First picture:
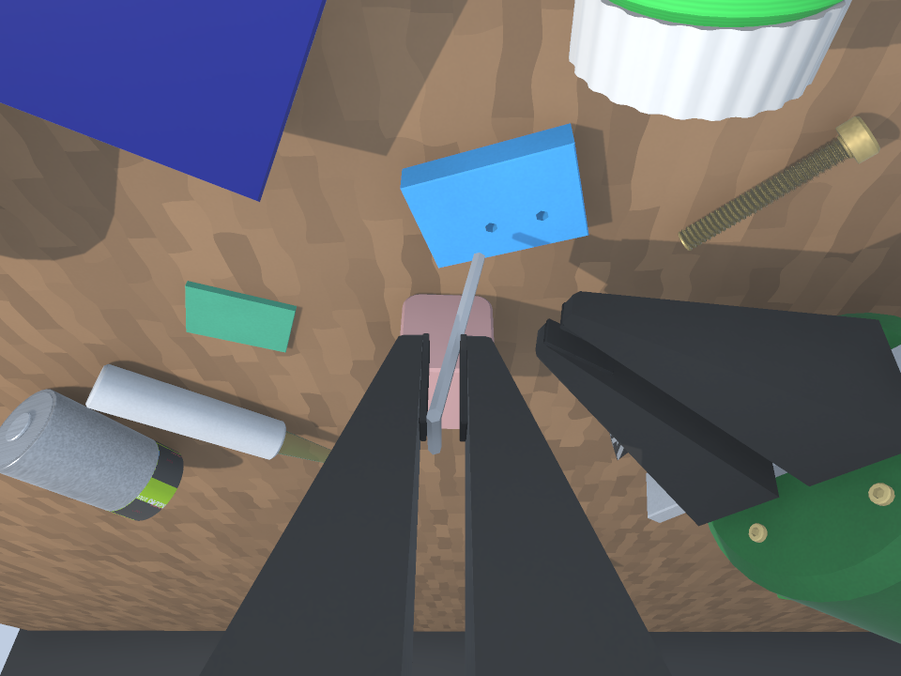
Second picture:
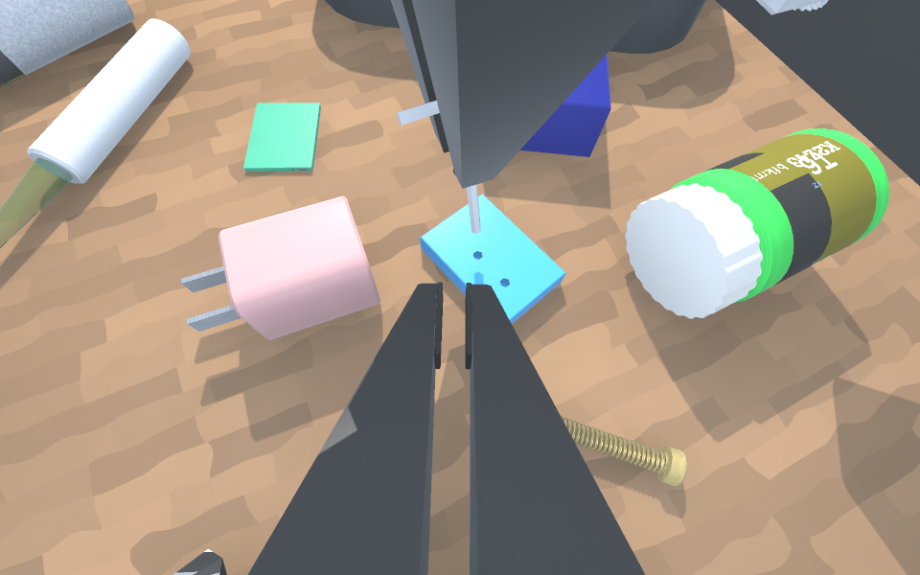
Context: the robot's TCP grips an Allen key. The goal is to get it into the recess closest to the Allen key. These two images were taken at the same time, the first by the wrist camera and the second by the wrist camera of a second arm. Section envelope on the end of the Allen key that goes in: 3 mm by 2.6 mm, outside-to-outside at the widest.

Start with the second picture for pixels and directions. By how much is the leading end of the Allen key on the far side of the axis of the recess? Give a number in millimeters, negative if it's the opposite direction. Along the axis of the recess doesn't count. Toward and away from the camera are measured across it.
2.7
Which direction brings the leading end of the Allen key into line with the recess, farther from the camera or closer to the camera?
closer
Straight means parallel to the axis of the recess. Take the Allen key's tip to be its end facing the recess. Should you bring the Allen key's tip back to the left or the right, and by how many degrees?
The left, 9°
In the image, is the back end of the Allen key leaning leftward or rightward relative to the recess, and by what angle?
Leftward, 9°
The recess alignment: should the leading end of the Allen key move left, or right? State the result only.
right
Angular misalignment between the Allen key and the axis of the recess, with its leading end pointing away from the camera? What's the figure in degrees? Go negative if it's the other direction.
-10
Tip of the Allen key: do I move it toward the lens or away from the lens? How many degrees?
Away from the lens, 10°
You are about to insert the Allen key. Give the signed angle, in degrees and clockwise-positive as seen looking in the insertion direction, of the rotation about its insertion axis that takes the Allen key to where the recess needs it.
-19°
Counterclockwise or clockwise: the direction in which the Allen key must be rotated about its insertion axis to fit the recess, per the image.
counterclockwise
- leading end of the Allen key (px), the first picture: (479, 256)
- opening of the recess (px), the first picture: (491, 227)
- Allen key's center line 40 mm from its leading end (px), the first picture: (437, 406)
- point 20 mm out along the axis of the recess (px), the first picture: (494, 288)
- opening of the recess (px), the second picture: (477, 255)
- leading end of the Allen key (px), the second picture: (476, 230)
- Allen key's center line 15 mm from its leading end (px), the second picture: (472, 193)
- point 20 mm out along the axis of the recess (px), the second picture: (483, 220)
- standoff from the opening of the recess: 9.9 mm
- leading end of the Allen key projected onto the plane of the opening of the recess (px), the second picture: (474, 247)
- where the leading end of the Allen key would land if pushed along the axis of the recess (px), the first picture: (478, 227)
